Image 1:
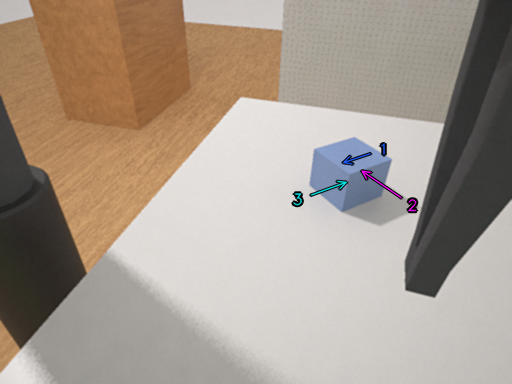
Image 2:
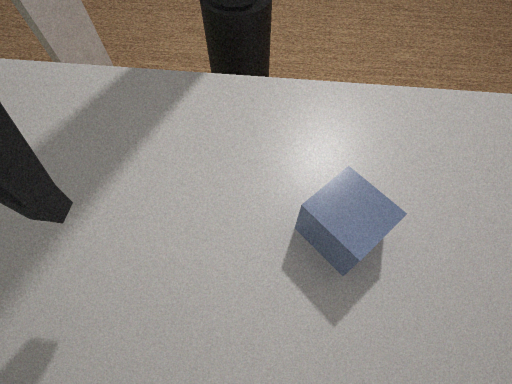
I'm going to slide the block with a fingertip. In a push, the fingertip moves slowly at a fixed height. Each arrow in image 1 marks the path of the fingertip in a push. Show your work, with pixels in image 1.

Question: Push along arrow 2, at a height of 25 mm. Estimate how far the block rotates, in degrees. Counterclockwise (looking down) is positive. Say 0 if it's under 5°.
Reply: Center of mass: [348, 172]
Path: [401, 197] to [362, 171]
Looking along the push, its line passes 9 mm right of the center of mass.
Pushing on the right turns it counterclockwise.
Answer: 29
